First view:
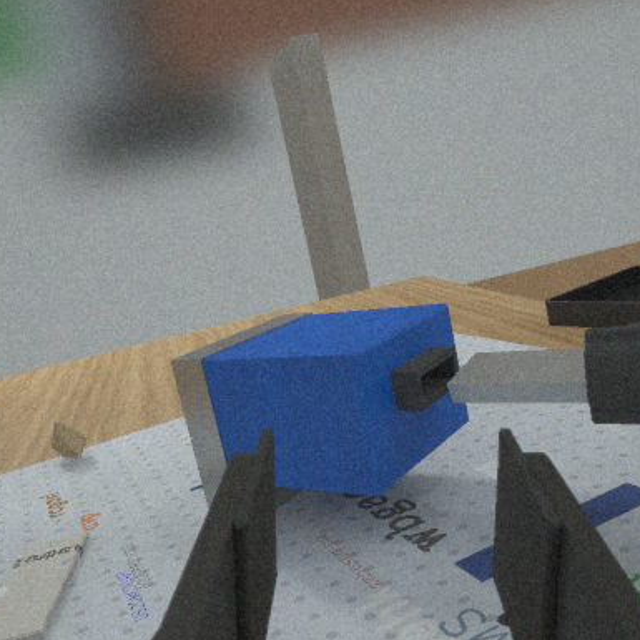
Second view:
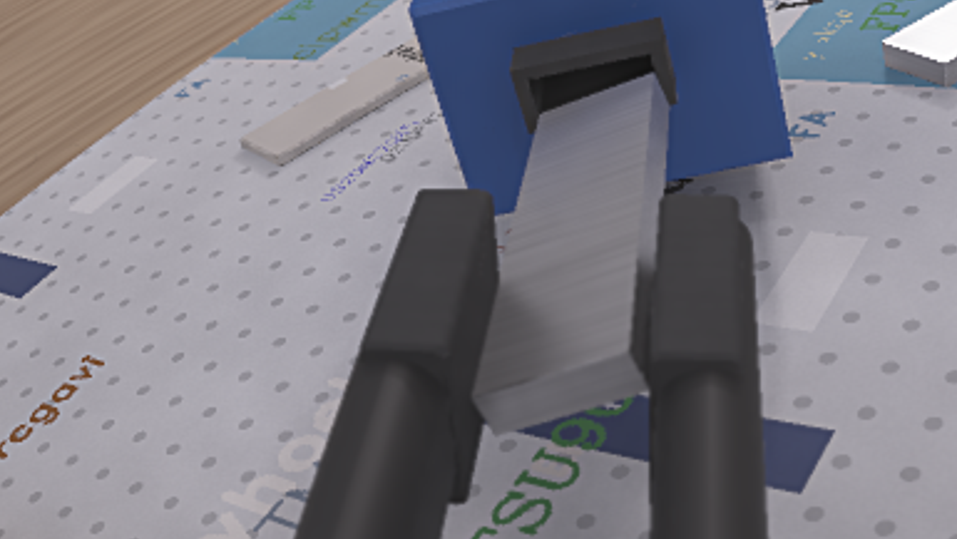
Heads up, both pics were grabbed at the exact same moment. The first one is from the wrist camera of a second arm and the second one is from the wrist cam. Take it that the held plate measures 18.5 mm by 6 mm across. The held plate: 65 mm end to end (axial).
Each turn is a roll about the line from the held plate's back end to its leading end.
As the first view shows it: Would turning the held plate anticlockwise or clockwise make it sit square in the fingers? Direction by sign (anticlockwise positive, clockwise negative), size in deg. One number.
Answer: -23
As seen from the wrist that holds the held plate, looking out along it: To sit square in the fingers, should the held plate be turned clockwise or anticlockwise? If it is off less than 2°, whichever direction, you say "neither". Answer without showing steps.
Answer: clockwise
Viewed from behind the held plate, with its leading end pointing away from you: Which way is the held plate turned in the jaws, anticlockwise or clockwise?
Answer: anticlockwise
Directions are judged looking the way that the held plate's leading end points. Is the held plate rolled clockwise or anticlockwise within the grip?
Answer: anticlockwise
